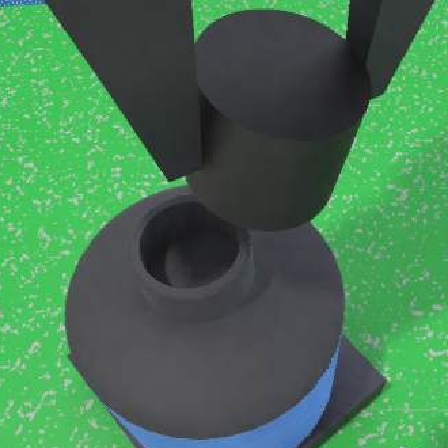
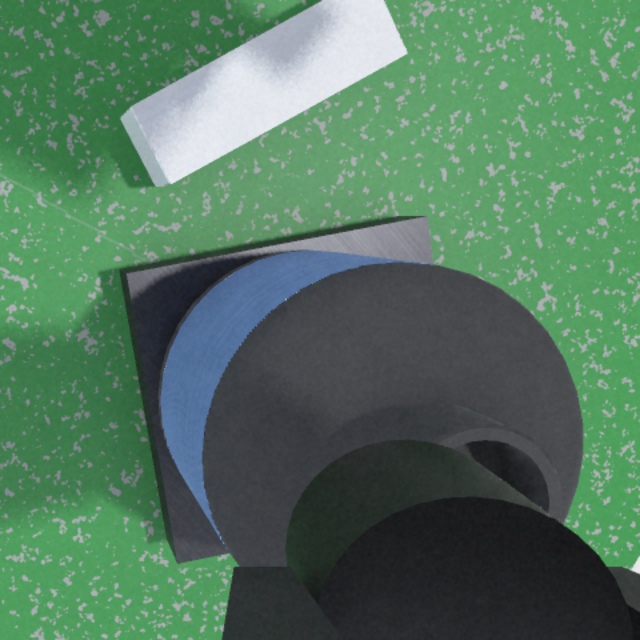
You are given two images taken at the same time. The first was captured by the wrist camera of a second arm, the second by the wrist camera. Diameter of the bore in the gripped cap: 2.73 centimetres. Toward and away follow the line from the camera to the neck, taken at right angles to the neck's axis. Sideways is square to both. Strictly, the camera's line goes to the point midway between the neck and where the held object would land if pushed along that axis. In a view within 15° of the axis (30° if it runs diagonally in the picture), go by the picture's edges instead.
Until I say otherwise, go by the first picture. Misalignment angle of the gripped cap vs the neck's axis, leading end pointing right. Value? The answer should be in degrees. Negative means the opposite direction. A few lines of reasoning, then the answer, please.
Leading end at [259, 169]
20 mm back along its center line: [278, 93]
If it were straight, that would be at [254, 96]
The difference has a component of 24.8 px right
At about 5.76 px/mm, that's 24.8 / 5.76 = 4.3 mm
Its tail end leans asin(4.3 / 20) = 12° that way, so its leading end points left
Answer: -12

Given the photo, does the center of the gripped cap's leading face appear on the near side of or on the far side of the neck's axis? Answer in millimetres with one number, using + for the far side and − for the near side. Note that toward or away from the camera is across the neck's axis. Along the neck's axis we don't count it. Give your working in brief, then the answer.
The first picture: leading end at [259, 169], neck at [189, 243]
The second picture: leading end at [404, 552], neck at [480, 510]
Let g be the gap along the axis, d the offset away from the first picture's camera, and s the offset to the right in the first picture
s ≈ 17.0 mm
In the first picture it looks 10.7 mm out along the axis: 0.53 g + 0.84 d - 0.1 s = 10.7
In the second picture it looks 10.2 mm across the axis (down is positive): 0.97 d + 0.23 s = 10.2
Solving: g = 13.1 mm, d = 6.5 mm
Answer: 6.5

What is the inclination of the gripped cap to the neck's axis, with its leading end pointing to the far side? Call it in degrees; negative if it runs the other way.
-1
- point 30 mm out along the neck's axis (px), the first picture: [163, 152]
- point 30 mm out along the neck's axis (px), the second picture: [632, 608]
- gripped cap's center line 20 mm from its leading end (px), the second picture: [453, 622]
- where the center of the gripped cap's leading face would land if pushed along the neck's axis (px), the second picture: [361, 515]
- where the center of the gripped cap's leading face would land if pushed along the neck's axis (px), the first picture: [262, 206]
